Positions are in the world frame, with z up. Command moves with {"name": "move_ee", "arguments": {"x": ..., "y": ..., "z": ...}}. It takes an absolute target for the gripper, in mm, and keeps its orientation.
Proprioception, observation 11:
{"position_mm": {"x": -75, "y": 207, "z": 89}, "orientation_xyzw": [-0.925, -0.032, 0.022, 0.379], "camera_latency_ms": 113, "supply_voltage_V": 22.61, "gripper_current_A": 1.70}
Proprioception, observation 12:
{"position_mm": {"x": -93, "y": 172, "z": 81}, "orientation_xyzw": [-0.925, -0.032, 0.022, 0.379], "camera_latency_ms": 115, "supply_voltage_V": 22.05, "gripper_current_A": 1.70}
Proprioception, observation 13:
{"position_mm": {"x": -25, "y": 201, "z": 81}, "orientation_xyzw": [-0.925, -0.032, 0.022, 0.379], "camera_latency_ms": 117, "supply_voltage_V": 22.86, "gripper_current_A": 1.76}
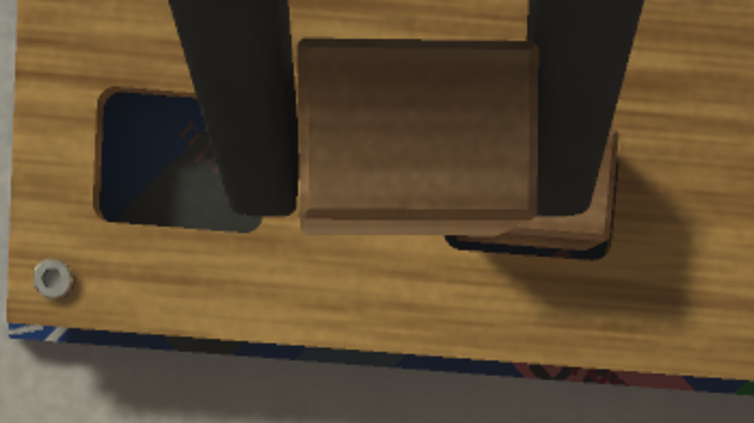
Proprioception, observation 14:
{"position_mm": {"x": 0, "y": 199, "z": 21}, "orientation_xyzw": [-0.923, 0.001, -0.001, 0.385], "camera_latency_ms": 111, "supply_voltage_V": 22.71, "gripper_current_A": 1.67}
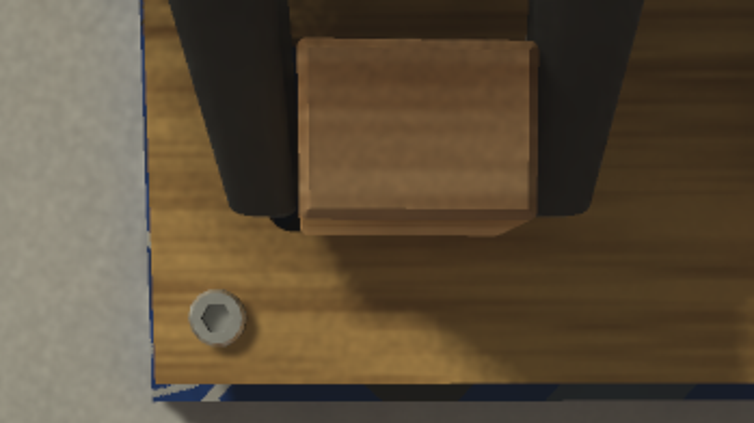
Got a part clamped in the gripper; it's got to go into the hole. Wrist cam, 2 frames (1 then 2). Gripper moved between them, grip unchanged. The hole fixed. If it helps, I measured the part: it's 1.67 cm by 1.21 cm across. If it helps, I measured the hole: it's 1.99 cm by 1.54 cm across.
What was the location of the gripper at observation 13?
{"x": -25, "y": 201, "z": 81}
